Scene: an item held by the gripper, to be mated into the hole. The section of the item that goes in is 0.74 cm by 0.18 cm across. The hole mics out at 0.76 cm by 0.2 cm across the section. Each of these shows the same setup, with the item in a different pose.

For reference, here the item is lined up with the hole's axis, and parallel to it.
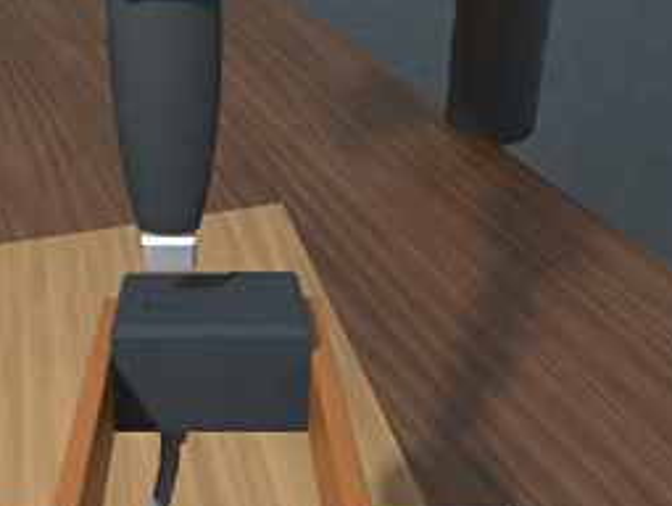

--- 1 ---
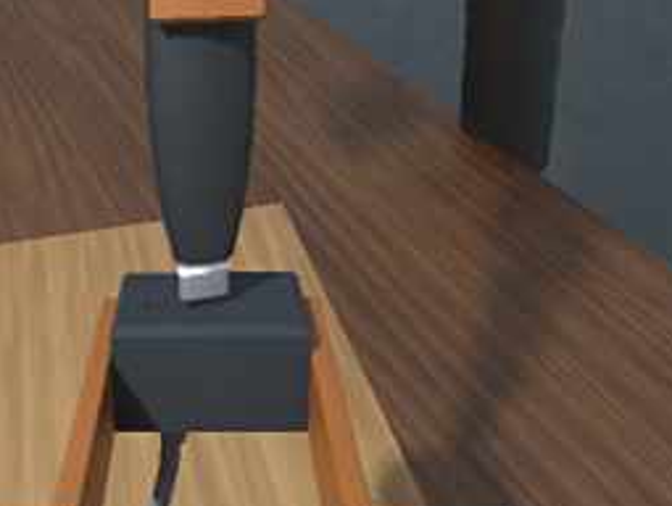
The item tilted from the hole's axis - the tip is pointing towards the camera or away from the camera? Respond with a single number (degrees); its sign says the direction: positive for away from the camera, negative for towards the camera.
2
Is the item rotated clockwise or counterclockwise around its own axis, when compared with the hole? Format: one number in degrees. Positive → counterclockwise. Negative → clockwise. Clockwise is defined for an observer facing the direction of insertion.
19

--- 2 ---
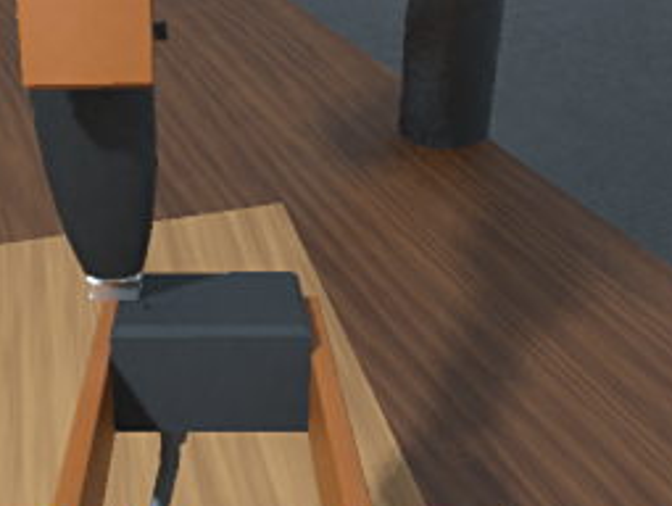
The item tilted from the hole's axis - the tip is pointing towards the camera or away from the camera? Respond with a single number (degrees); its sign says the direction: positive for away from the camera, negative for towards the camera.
23
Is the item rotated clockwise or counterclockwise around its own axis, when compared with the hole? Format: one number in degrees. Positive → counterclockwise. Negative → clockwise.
3

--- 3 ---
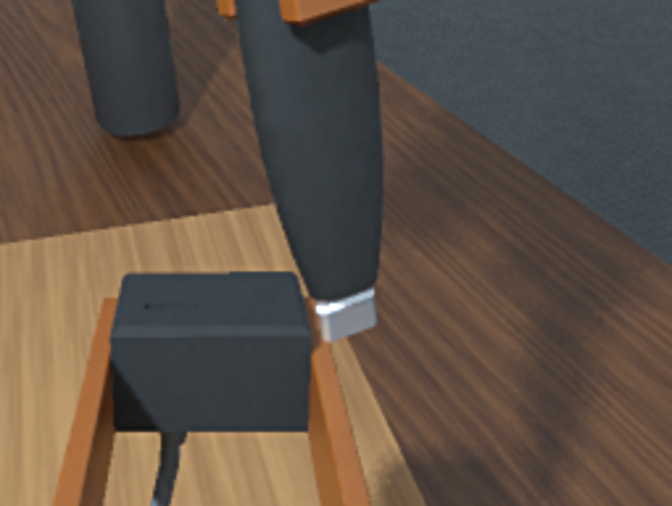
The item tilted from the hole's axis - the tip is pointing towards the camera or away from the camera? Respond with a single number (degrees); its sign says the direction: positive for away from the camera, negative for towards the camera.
3
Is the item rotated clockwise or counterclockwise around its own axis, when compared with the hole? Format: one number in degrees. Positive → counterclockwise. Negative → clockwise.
20

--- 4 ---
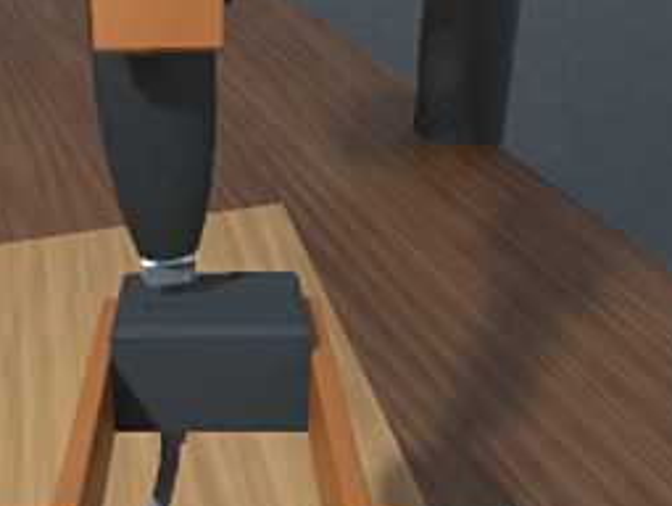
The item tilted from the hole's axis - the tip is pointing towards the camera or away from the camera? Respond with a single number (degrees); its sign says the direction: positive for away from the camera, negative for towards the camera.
20
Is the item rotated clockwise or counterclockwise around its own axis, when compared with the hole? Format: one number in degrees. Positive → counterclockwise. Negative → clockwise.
8

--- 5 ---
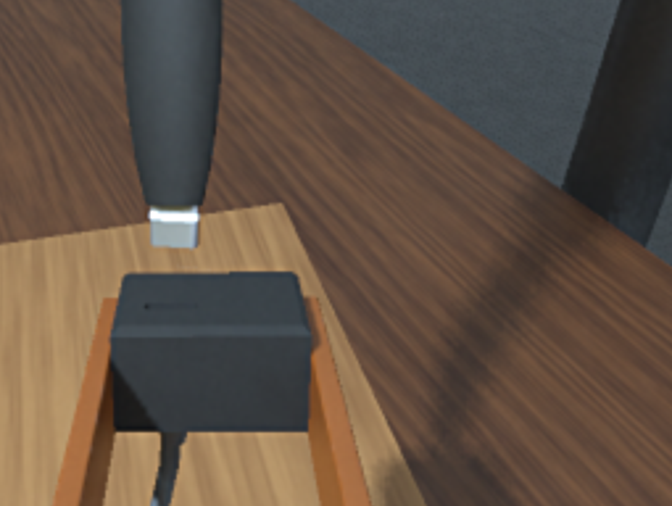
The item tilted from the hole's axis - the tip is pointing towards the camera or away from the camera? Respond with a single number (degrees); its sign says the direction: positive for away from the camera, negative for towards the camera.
-10
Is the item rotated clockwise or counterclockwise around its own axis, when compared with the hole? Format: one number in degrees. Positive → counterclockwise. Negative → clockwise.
-21

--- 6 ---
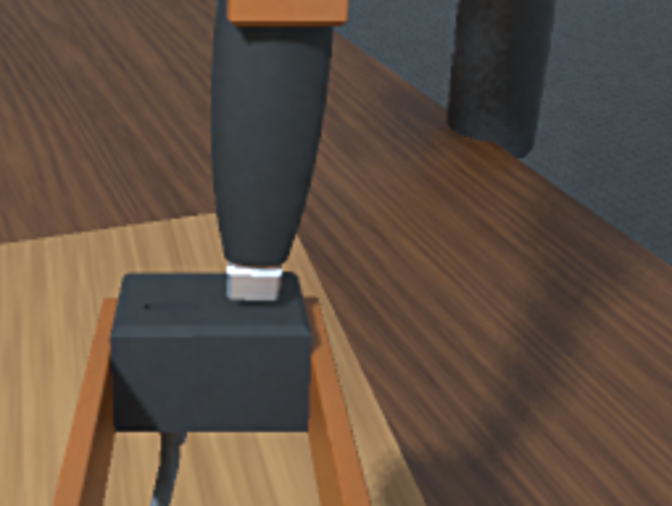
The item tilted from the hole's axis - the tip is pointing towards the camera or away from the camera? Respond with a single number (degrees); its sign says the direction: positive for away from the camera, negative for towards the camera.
5
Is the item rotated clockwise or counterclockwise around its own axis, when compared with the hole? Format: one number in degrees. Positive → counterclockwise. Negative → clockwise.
1

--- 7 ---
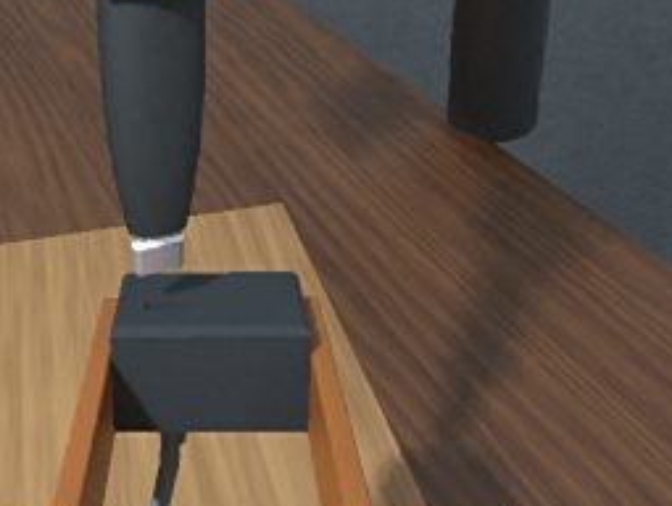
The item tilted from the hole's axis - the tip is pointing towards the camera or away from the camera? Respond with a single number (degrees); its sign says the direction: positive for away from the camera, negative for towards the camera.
0
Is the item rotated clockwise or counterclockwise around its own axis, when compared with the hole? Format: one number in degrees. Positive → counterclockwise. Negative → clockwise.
29
